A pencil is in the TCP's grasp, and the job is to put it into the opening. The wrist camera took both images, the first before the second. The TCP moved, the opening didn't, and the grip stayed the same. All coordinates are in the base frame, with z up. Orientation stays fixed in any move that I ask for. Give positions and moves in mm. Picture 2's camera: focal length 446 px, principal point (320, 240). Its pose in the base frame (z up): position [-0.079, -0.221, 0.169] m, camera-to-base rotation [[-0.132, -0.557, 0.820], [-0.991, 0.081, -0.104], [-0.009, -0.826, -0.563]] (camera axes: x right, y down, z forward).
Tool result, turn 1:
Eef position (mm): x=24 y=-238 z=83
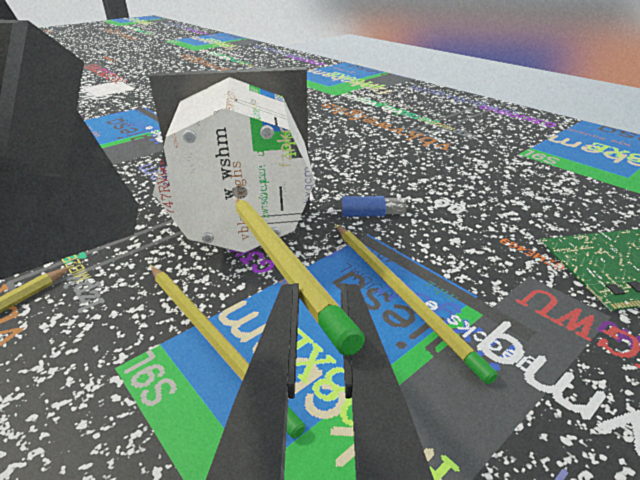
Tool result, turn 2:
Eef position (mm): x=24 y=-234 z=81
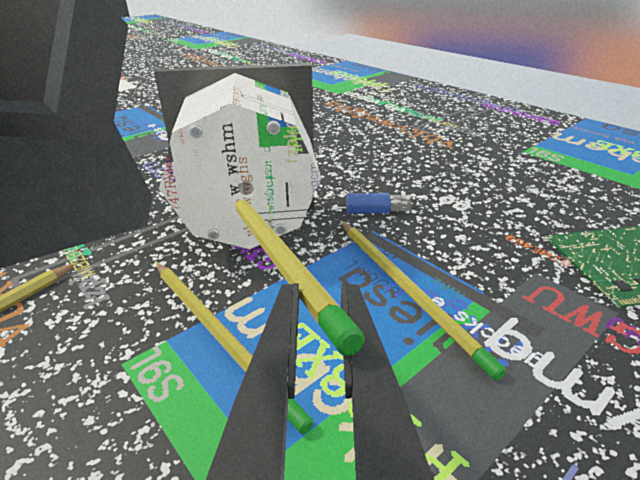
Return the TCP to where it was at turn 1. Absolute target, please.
x=24 y=-238 z=83
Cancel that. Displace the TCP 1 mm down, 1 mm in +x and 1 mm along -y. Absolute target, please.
x=25 y=-235 z=80
